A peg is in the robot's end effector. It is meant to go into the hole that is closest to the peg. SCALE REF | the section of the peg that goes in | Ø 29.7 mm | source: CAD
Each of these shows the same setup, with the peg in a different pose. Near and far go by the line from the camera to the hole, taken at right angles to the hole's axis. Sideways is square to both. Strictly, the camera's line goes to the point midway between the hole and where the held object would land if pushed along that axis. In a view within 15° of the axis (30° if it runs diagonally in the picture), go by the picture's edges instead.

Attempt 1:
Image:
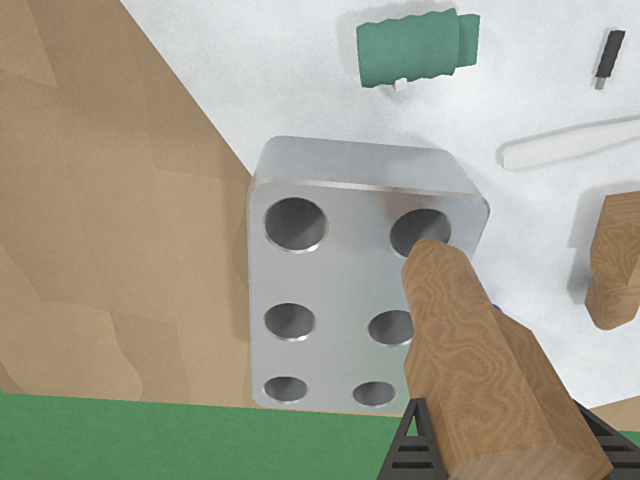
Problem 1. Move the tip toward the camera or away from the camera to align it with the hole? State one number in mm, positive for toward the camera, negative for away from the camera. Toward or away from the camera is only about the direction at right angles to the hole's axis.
0
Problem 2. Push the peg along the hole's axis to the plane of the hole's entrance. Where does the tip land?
[421, 236]
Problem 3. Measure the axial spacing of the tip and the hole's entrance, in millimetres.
10 mm

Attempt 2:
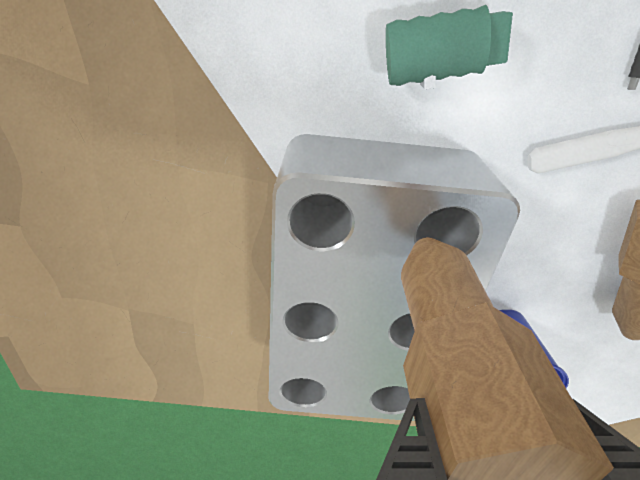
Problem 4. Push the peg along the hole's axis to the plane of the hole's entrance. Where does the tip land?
[422, 239]
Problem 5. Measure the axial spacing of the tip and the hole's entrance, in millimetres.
8 mm

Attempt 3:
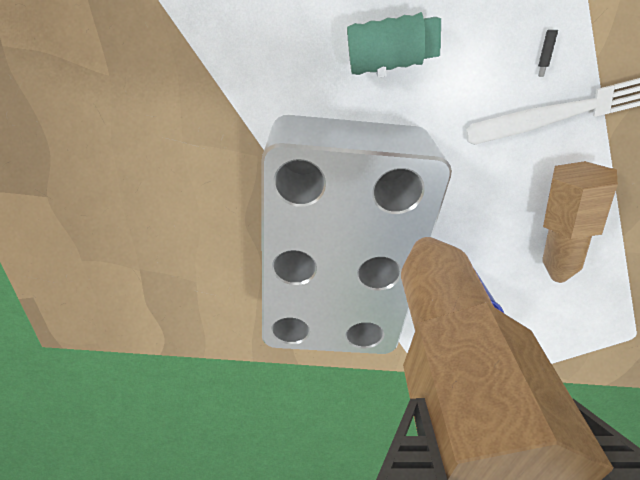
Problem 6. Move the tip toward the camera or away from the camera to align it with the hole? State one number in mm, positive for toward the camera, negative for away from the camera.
-5
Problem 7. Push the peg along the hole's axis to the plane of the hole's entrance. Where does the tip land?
[401, 183]
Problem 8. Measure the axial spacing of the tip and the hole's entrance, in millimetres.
67 mm

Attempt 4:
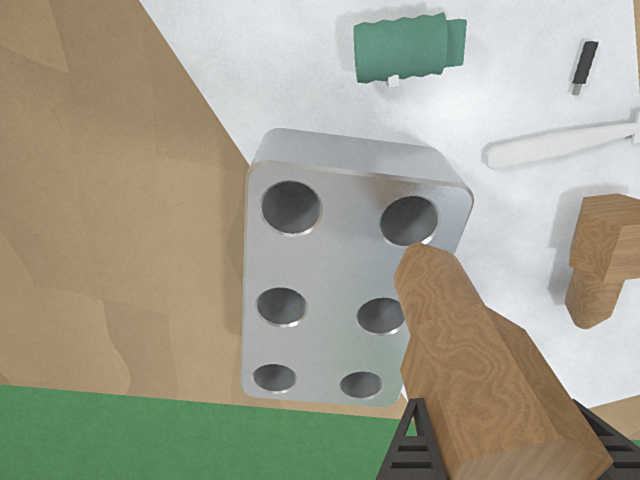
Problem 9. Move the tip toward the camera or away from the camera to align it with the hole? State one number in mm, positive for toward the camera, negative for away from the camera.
3
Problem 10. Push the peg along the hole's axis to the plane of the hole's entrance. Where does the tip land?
[407, 228]
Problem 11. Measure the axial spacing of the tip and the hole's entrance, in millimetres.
23 mm

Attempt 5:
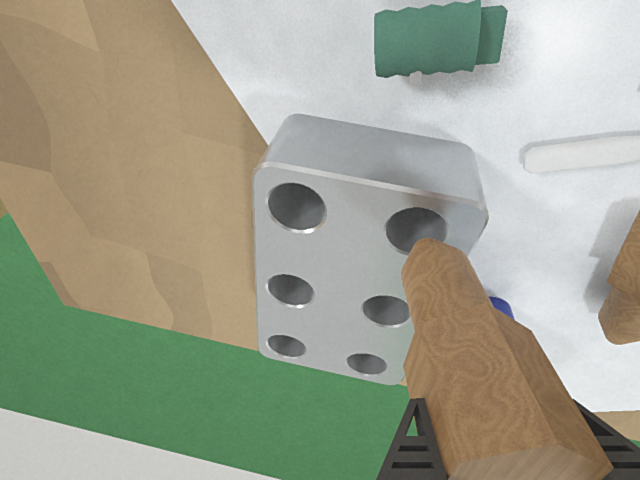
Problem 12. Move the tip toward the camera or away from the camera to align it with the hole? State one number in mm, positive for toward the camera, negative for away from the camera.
-1
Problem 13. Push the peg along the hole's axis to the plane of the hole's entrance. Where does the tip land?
[425, 230]
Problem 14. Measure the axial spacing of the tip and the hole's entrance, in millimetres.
13 mm

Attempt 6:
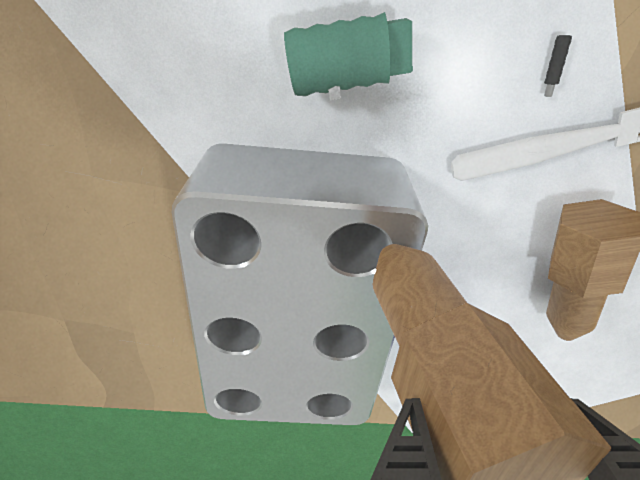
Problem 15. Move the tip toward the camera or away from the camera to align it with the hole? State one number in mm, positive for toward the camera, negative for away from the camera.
4
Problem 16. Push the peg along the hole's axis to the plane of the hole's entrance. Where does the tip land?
[391, 252]
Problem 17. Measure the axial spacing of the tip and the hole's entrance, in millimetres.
1 mm
